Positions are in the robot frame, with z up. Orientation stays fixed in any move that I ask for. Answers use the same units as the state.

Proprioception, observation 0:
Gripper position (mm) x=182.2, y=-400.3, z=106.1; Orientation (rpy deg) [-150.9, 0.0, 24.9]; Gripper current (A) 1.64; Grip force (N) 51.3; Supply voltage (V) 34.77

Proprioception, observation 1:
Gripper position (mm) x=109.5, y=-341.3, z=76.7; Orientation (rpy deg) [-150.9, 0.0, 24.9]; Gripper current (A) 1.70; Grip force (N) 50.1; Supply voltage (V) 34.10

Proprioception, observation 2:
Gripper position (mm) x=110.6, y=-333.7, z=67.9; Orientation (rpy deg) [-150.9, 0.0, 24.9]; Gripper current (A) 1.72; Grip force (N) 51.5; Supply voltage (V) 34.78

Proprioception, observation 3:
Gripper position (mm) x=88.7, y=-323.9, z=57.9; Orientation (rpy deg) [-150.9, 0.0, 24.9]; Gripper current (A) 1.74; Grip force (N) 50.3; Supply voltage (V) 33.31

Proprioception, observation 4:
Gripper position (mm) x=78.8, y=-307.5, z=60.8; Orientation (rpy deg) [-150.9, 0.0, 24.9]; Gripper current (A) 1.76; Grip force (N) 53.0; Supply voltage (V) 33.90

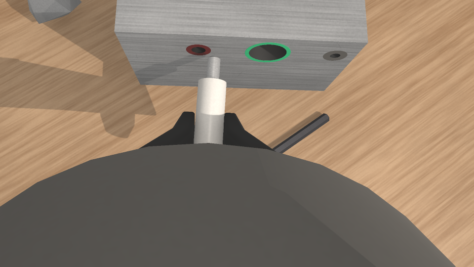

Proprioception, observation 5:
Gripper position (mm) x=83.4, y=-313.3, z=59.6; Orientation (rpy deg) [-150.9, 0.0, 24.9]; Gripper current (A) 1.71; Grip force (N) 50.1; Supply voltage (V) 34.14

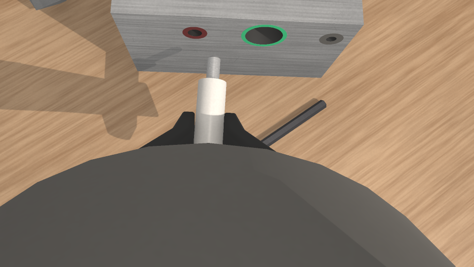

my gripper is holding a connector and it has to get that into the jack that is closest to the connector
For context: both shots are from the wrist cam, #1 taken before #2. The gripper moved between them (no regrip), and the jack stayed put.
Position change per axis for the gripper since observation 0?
x=-98.8, y=87.0, z=-46.5
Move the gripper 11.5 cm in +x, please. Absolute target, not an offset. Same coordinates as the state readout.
x=198.4, y=-313.3, z=59.6
